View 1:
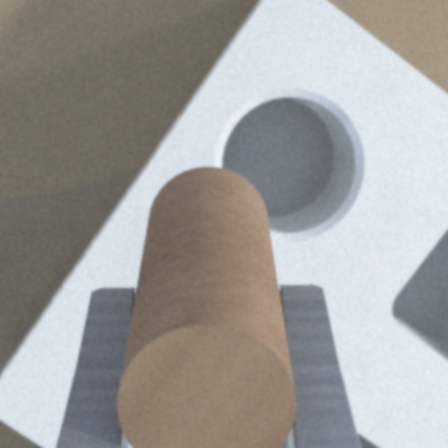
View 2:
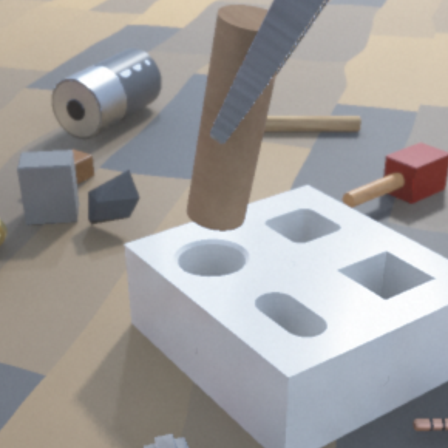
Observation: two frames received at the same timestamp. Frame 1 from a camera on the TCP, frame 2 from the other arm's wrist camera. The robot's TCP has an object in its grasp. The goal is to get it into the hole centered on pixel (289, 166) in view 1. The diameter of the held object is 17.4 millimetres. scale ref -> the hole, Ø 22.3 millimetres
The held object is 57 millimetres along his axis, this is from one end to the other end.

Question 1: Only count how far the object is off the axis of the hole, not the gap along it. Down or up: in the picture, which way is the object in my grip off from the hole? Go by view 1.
down
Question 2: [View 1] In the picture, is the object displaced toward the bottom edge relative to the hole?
Yes
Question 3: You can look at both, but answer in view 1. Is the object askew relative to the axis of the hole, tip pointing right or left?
Right
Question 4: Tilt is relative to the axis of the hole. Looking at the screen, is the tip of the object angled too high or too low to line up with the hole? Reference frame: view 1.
Too high
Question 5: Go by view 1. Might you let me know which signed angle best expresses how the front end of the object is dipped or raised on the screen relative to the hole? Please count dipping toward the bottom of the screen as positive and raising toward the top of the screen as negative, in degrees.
-11°
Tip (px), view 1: (208, 225)
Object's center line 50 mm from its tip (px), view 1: (206, 374)
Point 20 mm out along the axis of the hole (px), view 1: (303, 175)
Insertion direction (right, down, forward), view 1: [-0.03, -0.25, 0.97]
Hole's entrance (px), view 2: (211, 257)
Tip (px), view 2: (215, 214)
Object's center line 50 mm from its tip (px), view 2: (246, 47)
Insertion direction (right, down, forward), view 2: [0.01, 0.82, 0.57]
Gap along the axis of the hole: 23.1 mm
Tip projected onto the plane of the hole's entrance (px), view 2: (216, 282)
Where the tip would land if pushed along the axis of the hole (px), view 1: (203, 208)
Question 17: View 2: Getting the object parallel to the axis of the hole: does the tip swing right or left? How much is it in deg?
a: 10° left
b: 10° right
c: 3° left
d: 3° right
b
